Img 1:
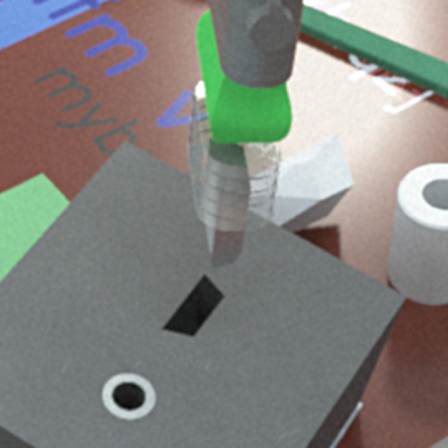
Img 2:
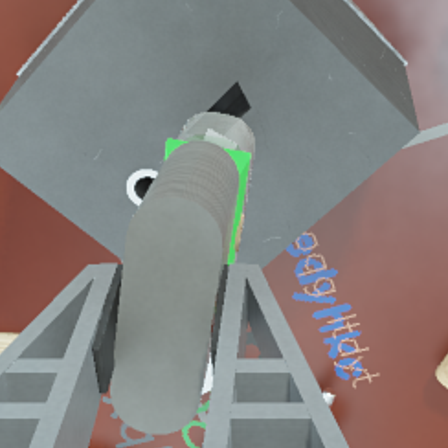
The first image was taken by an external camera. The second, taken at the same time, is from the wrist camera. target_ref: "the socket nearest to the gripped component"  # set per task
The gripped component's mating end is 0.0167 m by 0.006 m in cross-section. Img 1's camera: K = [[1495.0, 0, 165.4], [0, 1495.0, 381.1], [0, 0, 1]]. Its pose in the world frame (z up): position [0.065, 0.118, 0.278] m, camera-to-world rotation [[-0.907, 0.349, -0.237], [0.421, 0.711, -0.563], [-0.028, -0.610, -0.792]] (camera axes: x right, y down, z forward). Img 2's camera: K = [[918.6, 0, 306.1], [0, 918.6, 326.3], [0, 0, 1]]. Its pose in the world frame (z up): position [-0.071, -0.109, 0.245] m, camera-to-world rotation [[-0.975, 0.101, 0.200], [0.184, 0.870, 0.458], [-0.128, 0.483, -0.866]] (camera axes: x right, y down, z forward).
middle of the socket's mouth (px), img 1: (196, 308)
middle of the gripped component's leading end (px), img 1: (220, 247)
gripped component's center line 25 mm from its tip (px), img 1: (234, 140)
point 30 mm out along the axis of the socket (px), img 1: (218, 215)
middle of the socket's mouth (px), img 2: (221, 116)
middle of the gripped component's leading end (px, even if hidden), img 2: (219, 166)
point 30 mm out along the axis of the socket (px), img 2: (209, 179)
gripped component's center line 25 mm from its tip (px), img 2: (206, 202)
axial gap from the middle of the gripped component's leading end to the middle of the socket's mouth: 22 mm
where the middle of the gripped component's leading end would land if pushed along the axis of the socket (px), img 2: (227, 122)
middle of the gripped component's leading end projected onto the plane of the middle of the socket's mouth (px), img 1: (203, 313)
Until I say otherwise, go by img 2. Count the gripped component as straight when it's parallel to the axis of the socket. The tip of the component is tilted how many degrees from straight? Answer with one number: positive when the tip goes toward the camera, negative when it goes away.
-11°
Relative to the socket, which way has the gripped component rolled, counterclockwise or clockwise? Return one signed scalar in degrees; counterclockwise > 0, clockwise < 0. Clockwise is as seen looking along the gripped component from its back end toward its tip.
+35
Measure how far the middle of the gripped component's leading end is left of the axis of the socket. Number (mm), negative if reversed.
-1
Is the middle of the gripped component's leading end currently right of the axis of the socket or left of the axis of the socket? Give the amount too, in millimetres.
right, 1 mm
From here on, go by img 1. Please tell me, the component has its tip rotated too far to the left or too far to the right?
Too far to the right.
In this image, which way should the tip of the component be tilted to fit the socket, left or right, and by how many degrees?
Left, 5 degrees
